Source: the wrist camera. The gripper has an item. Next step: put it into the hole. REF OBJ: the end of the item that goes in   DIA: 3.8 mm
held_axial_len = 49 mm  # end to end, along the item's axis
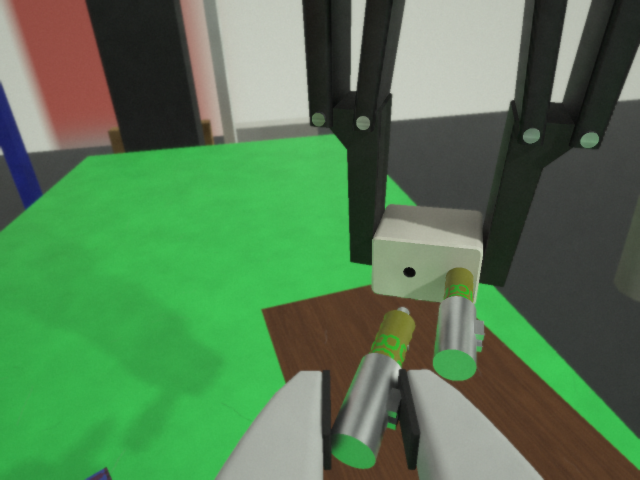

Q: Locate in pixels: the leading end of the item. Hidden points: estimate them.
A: (403, 311)
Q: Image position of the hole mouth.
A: (409, 272)
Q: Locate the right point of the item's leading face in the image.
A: (409, 313)
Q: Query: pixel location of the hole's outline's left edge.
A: (403, 271)
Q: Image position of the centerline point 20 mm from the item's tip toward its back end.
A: (385, 358)
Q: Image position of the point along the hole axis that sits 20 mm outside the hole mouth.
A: (401, 304)
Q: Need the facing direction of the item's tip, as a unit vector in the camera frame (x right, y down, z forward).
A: [0.39, -0.51, 0.77]
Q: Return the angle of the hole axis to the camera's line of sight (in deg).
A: 33.8
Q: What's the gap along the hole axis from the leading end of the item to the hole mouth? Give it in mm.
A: 29.7 mm
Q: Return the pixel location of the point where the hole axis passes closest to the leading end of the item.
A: (397, 323)
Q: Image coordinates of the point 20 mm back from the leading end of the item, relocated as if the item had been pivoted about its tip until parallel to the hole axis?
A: (392, 357)
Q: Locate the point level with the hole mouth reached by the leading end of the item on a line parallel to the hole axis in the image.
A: (414, 261)
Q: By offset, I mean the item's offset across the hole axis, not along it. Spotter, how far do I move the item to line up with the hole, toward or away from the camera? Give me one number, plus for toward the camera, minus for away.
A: -5.2 mm
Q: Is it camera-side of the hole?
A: Yes.
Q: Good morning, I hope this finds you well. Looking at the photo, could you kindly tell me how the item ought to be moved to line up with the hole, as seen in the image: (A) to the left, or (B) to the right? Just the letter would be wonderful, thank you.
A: A
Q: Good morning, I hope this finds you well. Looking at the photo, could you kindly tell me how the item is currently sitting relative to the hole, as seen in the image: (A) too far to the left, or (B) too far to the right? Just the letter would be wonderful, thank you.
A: B
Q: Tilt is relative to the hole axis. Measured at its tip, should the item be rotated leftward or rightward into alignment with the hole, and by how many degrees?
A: Leftward, 5.2°
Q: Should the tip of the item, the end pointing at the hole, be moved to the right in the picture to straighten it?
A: No
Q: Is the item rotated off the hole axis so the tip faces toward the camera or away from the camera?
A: Toward
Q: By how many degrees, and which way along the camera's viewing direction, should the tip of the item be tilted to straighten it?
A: 3.7° away from the camera
